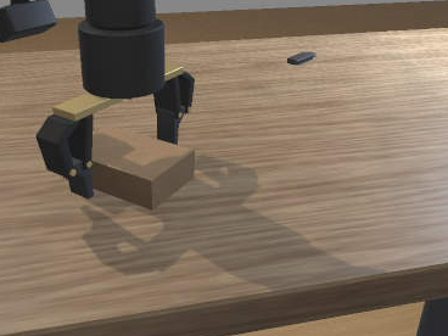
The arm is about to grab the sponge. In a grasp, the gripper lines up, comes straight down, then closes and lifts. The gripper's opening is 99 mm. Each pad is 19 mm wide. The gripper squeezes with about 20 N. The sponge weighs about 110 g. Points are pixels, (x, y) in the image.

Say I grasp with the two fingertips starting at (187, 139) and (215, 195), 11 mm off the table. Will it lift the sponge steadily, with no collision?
No.
